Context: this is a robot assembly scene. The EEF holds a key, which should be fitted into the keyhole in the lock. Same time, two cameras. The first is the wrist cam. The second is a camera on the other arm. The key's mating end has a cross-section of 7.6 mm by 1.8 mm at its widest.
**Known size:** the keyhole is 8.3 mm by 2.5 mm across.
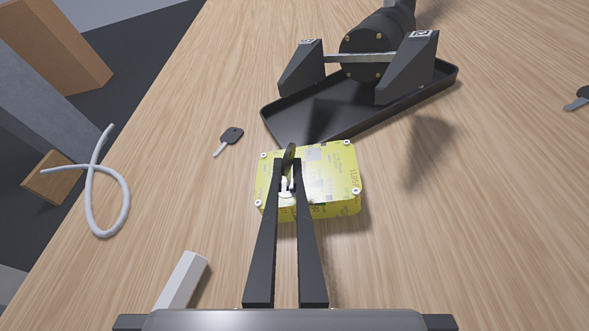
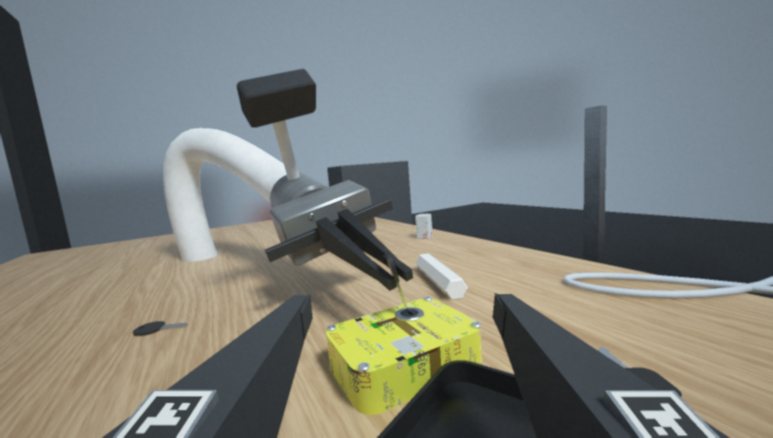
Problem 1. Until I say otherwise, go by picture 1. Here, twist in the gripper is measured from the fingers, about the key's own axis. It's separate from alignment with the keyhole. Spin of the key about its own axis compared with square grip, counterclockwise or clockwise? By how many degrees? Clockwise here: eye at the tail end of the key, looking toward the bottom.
Hard to tell from this view: probably between 44° clockwise and 16° clockwise. I'd look again from closer, or from another side.
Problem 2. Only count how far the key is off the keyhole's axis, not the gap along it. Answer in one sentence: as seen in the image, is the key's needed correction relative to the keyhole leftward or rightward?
Its needed correction is leftward.
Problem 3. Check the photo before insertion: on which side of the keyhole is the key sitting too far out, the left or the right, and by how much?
The right, 1 mm
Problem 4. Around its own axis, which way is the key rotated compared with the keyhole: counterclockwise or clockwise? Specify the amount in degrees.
Hard to tell from this view: probably between 25° clockwise and 4° counterclockwise. I'd look again from closer, or from another side.
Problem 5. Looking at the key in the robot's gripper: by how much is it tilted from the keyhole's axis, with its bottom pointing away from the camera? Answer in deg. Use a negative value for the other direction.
8
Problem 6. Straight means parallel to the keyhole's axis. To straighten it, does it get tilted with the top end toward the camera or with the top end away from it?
Top away
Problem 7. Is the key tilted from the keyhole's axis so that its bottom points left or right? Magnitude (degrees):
left, 12°
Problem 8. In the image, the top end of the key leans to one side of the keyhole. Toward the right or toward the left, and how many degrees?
Toward the right, 12°
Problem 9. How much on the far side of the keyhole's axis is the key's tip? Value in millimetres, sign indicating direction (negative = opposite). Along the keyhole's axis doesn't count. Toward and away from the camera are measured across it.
-1
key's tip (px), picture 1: x=288, y=185
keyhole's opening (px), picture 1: x=287, y=187
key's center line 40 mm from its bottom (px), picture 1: x=288, y=155
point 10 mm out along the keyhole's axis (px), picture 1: x=284, y=180
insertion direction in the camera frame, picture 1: [0.23, 0.63, 0.74]
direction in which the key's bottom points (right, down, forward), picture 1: [0.00, 0.59, 0.81]
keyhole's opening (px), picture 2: x=409, y=312
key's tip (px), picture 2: x=406, y=309
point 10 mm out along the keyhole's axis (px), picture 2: x=408, y=299
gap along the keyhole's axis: 3 mm
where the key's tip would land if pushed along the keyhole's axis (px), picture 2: x=407, y=313
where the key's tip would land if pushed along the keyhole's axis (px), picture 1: x=289, y=187
